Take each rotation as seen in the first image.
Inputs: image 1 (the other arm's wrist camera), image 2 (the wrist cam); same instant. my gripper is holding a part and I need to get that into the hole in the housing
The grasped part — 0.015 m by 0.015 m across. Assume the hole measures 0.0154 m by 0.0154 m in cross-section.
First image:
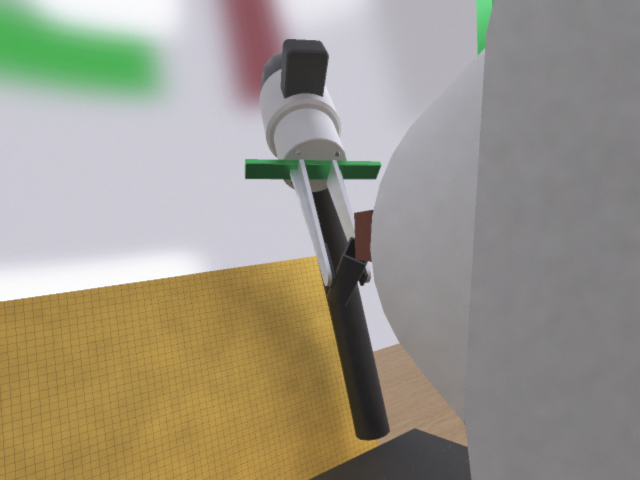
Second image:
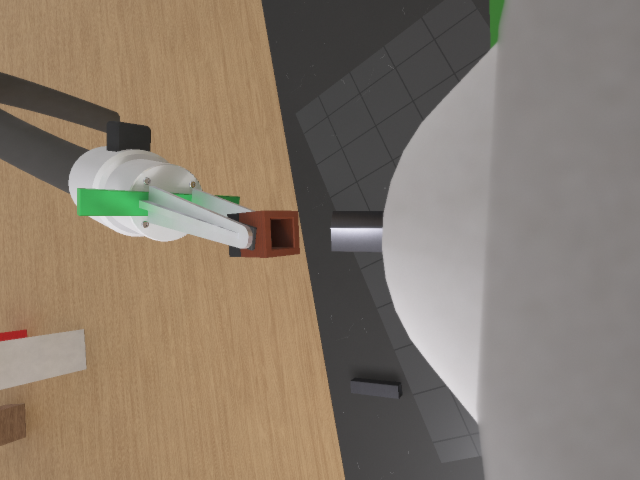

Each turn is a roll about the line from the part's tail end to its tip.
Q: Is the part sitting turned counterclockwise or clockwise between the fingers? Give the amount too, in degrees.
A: clockwise, 33°
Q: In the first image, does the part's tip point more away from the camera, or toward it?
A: toward
